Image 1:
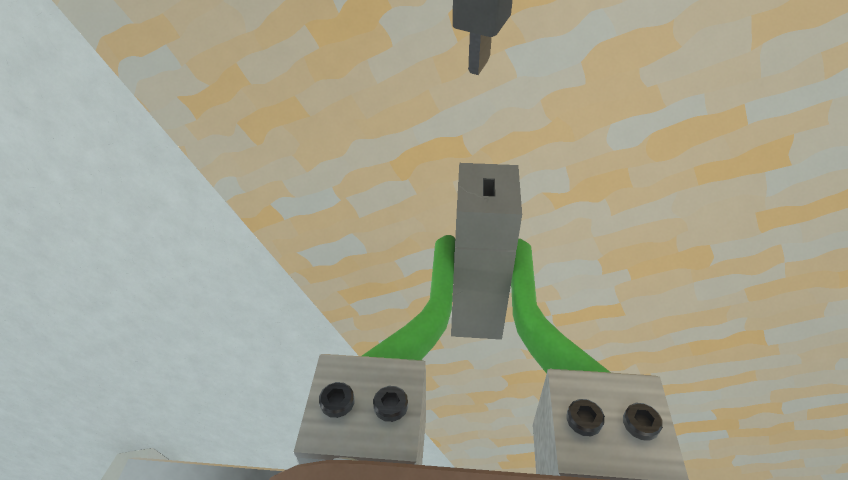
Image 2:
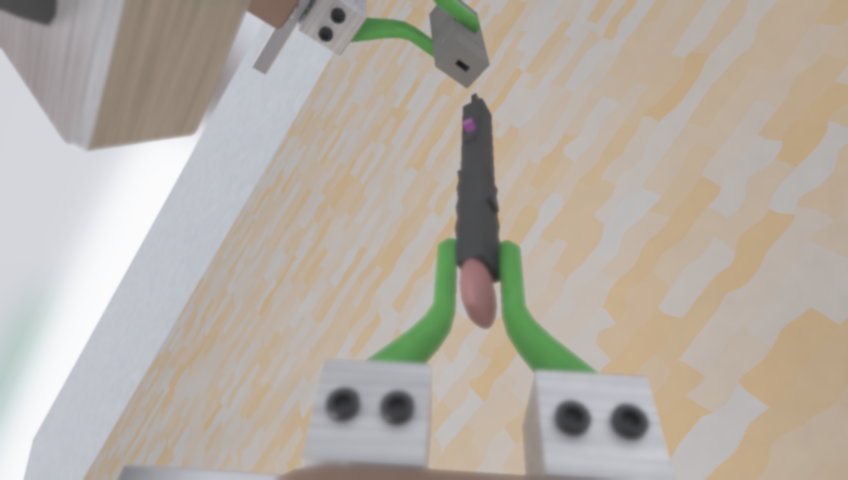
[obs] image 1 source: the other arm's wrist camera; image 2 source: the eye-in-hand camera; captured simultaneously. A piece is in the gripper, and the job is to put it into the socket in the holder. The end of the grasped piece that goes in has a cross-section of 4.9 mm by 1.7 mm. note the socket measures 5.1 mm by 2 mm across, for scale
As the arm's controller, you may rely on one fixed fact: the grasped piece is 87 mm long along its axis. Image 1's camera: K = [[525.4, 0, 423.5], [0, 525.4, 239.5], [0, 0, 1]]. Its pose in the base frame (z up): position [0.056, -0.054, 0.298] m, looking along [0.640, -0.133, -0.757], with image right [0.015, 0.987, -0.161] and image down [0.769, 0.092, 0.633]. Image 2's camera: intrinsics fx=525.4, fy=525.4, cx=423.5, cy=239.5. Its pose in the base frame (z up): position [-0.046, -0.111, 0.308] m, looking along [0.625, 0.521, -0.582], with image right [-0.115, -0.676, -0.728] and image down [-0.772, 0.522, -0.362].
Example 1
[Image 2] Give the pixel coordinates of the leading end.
(477, 98)
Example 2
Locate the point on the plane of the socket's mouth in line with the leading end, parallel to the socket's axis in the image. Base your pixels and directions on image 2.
(469, 58)
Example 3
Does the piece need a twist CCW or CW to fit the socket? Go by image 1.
It needs a 22° twist CCW.
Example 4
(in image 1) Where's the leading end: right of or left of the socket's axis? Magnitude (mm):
3.4 mm left
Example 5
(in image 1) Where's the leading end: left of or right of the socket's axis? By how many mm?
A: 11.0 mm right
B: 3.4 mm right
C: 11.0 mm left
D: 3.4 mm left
D
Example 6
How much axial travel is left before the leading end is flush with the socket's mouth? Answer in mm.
24.1 mm
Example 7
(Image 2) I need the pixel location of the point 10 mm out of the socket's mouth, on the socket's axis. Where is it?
(465, 81)
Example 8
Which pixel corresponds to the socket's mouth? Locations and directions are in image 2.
(462, 65)
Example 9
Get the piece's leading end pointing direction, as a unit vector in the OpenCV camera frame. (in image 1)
[0.03, 0.60, 0.80]
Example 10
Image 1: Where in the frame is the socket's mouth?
(489, 187)
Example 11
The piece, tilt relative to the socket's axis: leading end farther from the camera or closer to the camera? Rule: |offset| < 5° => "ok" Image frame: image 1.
farther
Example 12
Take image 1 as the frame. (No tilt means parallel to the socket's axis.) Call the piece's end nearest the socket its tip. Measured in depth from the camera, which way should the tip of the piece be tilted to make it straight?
Toward the camera
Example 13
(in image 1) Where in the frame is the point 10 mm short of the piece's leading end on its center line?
(482, 7)
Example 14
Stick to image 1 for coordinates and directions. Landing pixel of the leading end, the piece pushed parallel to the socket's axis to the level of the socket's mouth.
(470, 186)
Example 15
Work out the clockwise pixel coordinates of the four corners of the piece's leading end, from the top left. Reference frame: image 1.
(479, 59), (487, 61), (478, 75), (470, 73)
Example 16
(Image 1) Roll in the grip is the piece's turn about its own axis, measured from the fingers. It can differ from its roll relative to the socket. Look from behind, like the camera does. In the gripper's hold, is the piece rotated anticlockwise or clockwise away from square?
It's rotated anticlockwise by 30 degrees.
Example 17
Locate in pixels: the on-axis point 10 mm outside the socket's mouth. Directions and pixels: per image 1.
(493, 142)
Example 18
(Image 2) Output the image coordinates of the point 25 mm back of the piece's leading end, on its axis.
(477, 142)
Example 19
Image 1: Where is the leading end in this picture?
(479, 67)
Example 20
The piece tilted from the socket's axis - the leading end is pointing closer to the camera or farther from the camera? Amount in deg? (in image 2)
7° farther
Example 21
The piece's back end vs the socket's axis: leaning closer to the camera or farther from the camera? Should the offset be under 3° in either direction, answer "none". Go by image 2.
closer
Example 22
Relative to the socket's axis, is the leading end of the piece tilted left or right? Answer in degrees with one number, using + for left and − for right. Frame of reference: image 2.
-5
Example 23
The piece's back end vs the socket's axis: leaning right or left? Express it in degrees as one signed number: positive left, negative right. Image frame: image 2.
5
